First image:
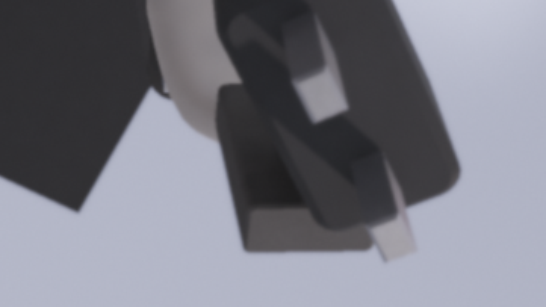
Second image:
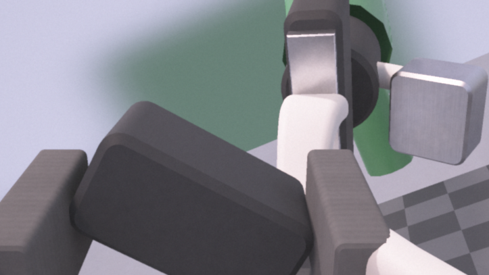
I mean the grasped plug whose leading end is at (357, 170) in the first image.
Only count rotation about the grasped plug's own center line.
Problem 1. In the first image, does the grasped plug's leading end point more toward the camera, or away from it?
Toward

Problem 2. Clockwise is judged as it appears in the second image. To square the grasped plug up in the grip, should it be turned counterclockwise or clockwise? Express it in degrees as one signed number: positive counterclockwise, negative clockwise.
28

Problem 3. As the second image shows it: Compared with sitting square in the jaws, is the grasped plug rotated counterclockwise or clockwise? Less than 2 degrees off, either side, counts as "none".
Clockwise

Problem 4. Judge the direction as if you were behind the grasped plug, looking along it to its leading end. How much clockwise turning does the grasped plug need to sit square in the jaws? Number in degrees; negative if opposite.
-28

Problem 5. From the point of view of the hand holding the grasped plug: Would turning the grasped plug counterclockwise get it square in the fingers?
Yes
